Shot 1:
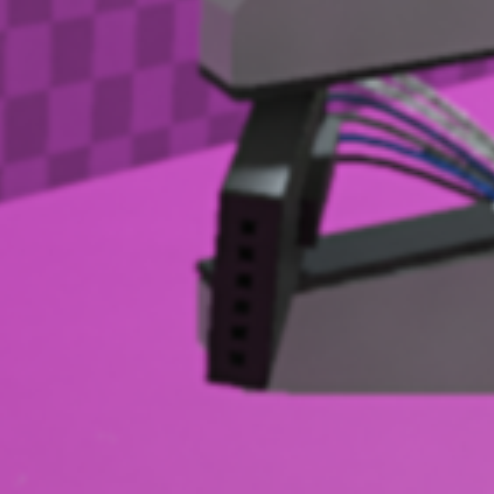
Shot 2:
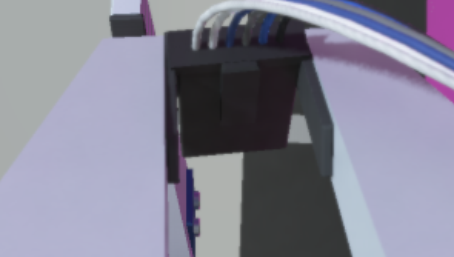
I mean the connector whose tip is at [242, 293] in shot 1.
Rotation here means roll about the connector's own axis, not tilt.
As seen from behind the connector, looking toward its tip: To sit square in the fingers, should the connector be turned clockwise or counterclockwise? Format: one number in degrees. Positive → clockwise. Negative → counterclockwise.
3
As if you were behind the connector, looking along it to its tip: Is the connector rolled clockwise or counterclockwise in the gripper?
Counterclockwise
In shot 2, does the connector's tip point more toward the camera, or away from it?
Away
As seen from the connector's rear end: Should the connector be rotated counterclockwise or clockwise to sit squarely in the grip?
Clockwise
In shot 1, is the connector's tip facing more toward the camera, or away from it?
Toward
